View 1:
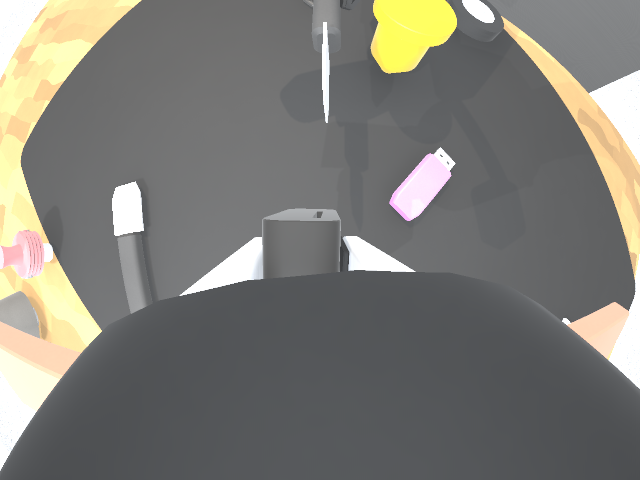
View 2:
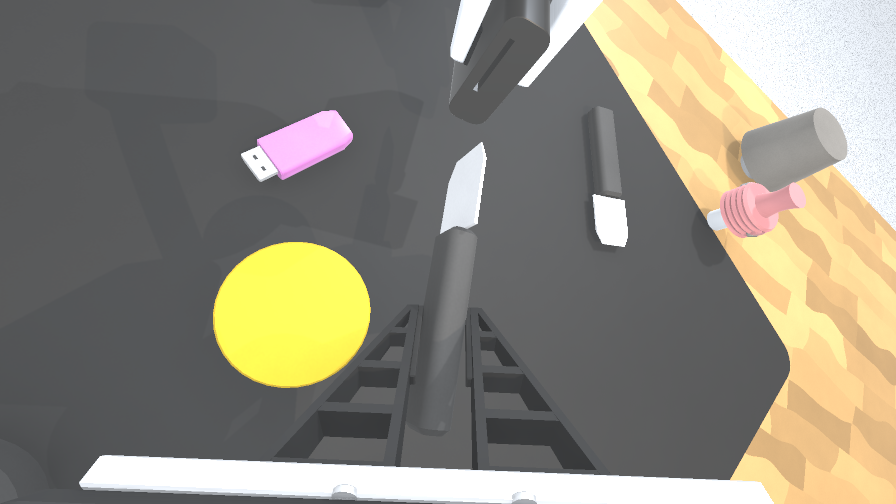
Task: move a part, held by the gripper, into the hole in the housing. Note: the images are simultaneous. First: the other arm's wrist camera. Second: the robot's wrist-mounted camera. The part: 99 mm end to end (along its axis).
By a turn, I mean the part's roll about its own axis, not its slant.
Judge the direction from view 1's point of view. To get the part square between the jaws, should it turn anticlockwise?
No

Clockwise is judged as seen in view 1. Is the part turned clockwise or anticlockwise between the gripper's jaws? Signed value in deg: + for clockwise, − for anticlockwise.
-27

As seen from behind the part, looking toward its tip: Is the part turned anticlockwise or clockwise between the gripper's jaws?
Clockwise

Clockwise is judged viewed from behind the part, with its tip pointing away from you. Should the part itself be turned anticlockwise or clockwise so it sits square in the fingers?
Anticlockwise
